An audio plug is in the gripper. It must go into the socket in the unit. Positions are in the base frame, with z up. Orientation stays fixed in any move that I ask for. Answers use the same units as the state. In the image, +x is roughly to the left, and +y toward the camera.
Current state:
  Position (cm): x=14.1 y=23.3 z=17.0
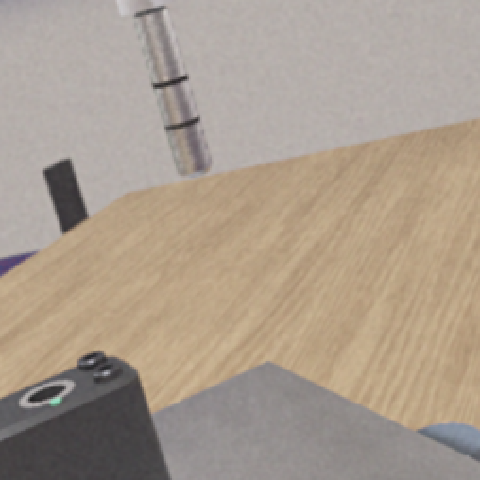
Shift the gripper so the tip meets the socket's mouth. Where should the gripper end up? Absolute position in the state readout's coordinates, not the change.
x=17.7 y=23.7 z=14.1
